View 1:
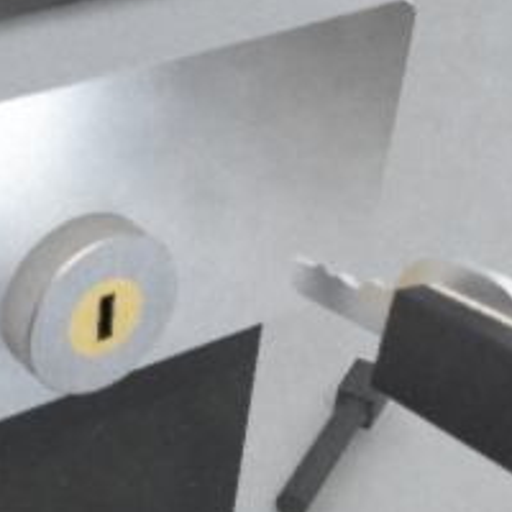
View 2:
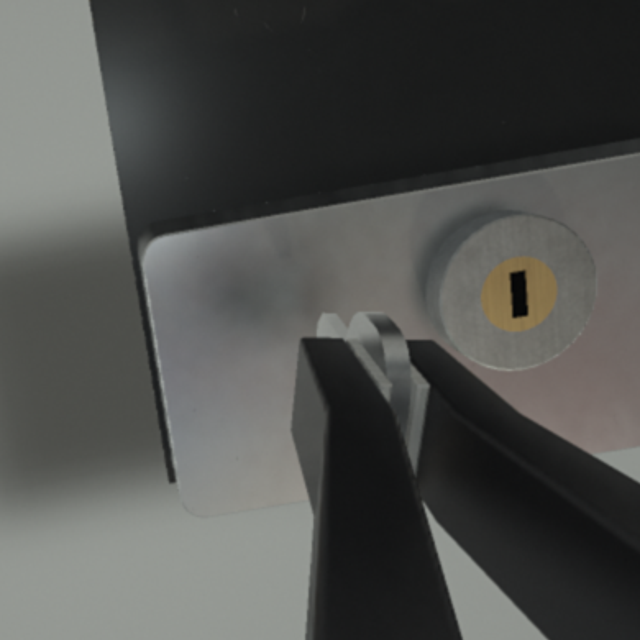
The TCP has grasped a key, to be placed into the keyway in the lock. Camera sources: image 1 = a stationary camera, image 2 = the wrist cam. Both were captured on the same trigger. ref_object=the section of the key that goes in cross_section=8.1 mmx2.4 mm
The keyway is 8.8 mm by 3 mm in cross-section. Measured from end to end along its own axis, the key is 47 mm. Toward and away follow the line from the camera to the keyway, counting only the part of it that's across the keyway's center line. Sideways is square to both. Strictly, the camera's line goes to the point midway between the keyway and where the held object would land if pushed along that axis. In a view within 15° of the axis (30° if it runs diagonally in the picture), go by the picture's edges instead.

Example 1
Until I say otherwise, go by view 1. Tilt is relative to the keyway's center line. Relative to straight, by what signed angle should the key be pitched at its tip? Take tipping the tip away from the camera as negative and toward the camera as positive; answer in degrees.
+3°

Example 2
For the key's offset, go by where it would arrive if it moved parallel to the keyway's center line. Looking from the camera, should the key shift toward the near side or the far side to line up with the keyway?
Near side

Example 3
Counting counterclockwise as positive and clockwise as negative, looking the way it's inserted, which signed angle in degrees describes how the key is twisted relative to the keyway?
-11°

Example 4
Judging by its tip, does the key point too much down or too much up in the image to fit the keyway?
down

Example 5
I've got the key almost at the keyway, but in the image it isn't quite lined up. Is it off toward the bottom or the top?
top

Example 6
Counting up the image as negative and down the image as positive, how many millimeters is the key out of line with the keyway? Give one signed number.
-25 mm

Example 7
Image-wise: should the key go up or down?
Down
